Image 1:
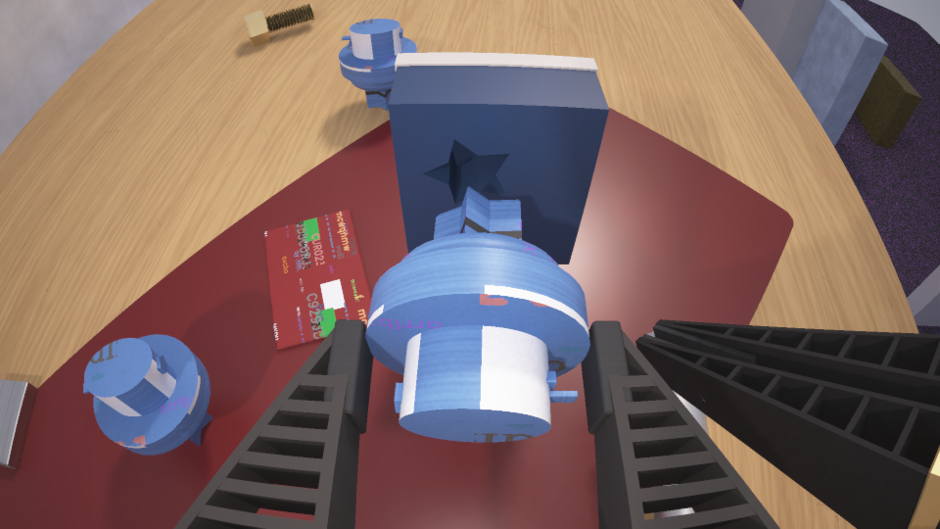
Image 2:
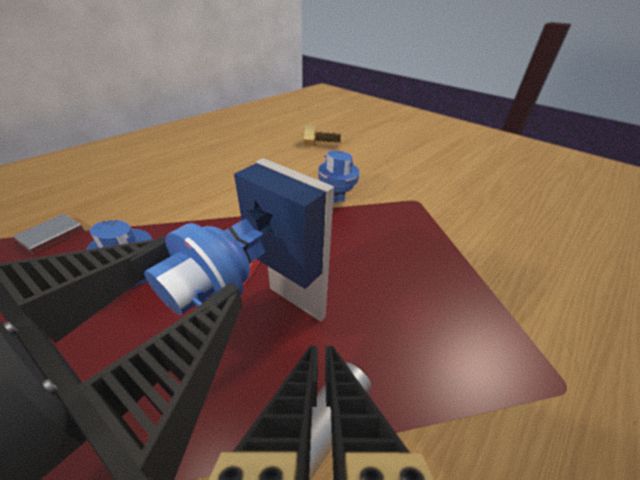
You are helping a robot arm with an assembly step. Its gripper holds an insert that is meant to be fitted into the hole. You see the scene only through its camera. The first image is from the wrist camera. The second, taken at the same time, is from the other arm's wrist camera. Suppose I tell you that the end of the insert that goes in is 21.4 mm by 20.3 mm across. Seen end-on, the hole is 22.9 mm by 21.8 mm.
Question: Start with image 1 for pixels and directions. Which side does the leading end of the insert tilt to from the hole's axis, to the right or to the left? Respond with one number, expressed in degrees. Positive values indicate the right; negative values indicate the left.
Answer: 2
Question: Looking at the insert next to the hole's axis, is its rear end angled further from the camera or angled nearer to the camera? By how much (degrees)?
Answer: 0°
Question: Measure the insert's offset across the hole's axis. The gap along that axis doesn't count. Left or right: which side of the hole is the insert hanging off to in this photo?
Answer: right
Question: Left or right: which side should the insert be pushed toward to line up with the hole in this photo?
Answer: left
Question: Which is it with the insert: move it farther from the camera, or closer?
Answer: Move it closer to the camera, 5.0 mm.
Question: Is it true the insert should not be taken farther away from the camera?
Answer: Yes
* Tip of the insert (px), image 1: [481, 215]
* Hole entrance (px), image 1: [469, 174]
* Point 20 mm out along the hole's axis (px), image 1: [468, 234]
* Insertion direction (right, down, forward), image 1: [0.01, -0.80, 0.60]
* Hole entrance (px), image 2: [261, 218]
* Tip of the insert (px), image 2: [253, 236]
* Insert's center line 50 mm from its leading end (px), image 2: [169, 288]
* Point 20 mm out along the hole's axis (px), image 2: [234, 235]
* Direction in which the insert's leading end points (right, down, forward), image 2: [0.62, -0.49, 0.61]
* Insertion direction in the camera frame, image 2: [0.60, -0.50, 0.62]
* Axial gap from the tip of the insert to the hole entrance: 0.99 cm
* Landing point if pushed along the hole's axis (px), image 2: [266, 227]
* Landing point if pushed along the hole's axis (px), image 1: [481, 188]
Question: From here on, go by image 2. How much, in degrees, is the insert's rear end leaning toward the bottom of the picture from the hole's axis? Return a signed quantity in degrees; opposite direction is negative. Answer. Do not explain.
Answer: -1
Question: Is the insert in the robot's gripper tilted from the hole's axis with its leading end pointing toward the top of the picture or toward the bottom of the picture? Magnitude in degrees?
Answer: Down, 1°
